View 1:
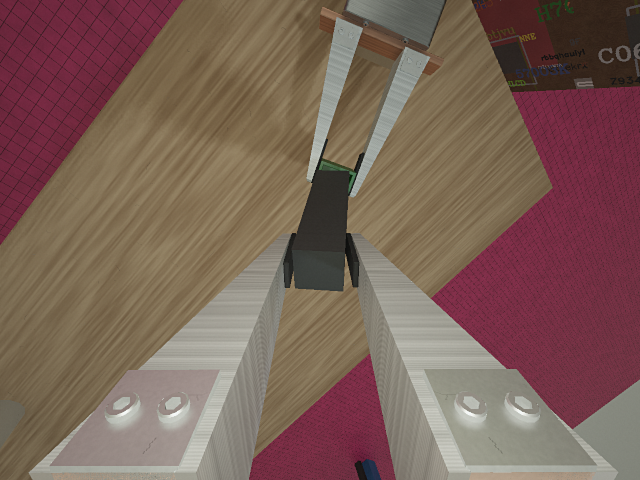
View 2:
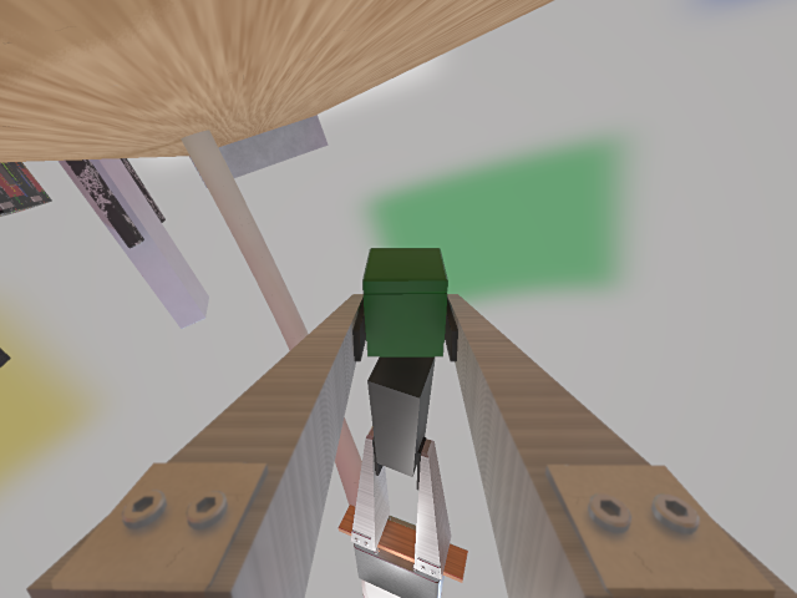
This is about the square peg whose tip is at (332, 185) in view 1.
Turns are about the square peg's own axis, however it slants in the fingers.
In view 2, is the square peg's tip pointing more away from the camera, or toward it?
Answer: Toward
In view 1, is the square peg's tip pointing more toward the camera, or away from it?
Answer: Away
